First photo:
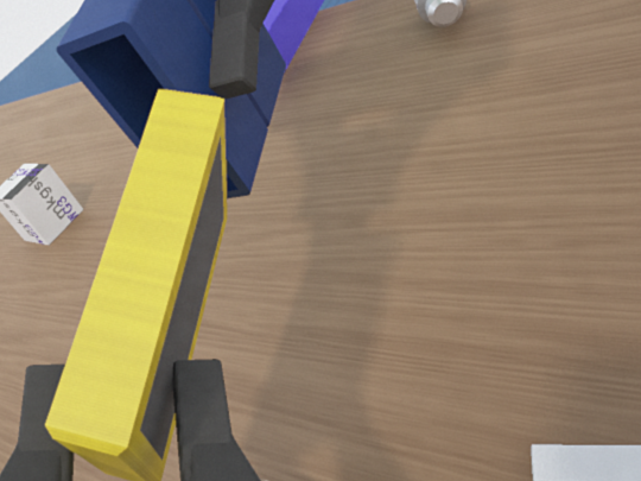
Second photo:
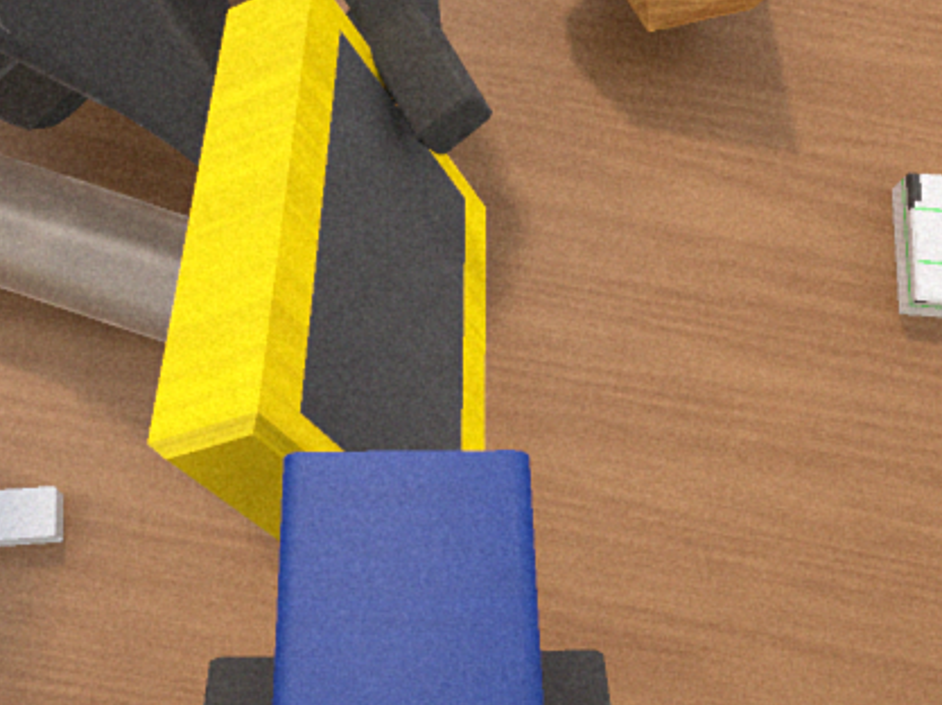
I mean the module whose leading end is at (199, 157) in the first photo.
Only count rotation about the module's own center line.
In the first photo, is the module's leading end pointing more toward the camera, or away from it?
away
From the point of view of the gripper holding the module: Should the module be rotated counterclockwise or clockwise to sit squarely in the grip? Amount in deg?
clockwise, 9 degrees
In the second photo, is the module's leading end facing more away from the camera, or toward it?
toward
